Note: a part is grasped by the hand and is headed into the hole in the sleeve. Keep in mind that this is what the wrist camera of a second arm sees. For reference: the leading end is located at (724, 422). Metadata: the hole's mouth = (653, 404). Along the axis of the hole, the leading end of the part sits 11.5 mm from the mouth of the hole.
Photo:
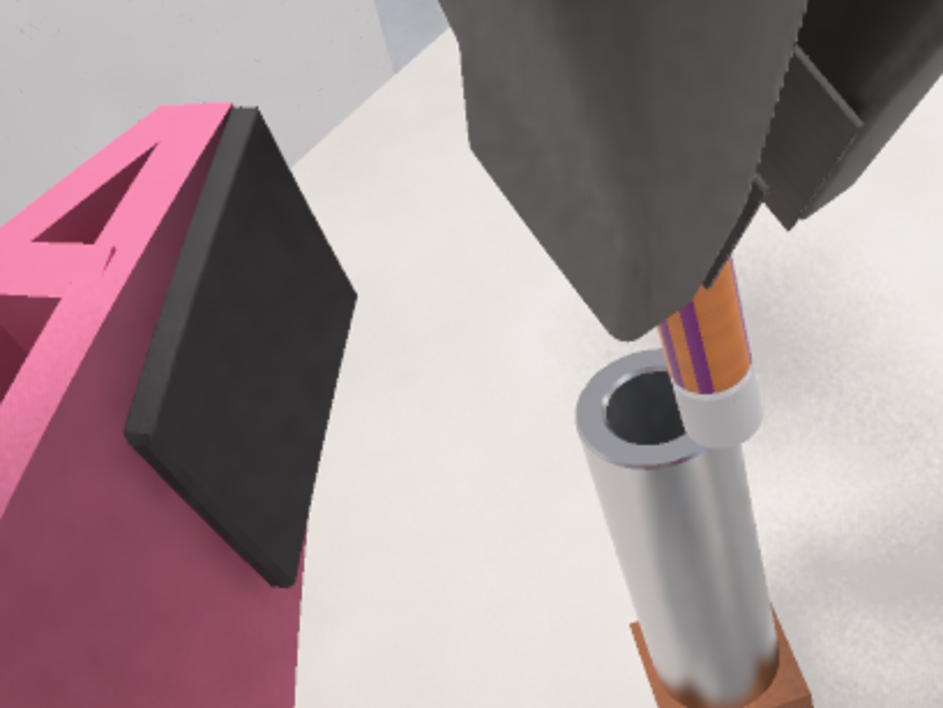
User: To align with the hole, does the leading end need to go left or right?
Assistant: Left

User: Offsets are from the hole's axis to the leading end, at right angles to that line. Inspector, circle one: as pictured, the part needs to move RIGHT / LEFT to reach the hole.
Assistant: Left

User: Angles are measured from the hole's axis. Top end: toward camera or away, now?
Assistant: toward

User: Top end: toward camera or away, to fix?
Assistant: away

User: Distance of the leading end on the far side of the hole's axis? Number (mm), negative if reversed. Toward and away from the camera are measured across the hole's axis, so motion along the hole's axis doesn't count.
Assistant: -15

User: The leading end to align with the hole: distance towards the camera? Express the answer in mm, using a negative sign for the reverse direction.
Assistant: -15

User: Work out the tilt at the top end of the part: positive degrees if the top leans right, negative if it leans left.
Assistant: -2°

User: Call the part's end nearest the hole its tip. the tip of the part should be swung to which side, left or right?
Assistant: left
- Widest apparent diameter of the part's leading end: 60 px
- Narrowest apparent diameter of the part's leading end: 47 px
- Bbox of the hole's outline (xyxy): [605, 368, 701, 442]
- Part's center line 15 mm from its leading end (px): (701, 326)
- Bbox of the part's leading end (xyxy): [694, 398, 754, 446]
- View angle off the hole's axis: 42°
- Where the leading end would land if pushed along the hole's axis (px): (736, 489)
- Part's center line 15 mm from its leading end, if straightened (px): (706, 320)
